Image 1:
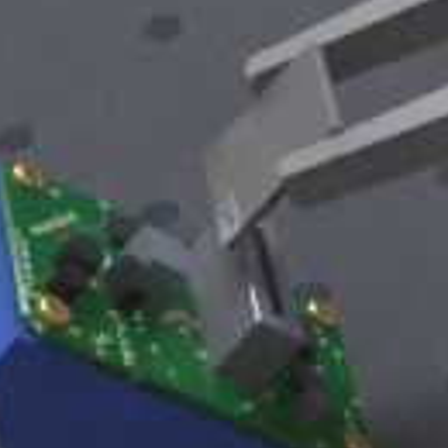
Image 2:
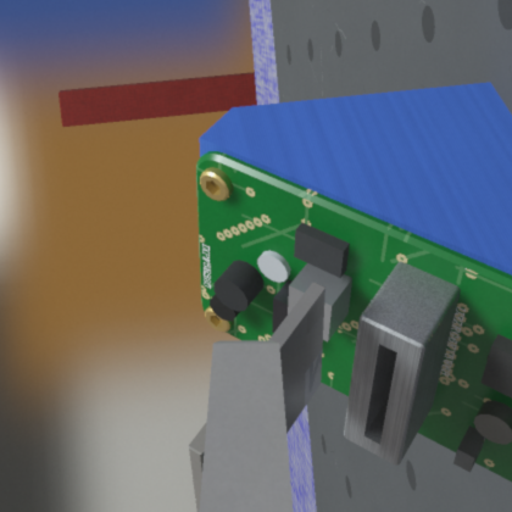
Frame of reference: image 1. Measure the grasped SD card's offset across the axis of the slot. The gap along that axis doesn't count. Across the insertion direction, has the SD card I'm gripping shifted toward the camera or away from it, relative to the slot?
It has shifted away from the camera.
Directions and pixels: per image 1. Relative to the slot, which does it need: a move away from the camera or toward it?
toward
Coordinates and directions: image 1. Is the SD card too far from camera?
Yes
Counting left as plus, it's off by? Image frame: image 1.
14.7 mm
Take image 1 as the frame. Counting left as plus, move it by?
-14.7 mm
